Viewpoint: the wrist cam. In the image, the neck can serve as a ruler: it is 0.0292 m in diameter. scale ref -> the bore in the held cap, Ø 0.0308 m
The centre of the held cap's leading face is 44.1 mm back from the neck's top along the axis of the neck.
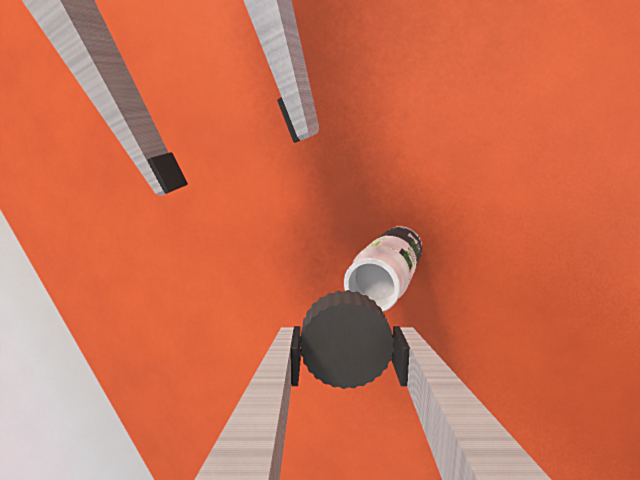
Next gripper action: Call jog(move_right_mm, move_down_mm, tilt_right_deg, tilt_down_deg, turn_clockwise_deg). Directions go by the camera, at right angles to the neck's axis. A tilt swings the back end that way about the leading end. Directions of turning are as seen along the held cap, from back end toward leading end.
jog(0.3, -4.8, -21, -1, 0)
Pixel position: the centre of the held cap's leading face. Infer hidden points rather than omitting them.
[344, 330]
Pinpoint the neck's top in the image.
[370, 286]
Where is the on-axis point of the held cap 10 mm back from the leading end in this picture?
[346, 343]
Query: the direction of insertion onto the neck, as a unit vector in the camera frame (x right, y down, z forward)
[0.36, -0.18, 0.92]
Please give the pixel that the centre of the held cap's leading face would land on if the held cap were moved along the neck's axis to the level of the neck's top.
[369, 295]
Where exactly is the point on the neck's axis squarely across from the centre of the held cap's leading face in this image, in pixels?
[345, 319]
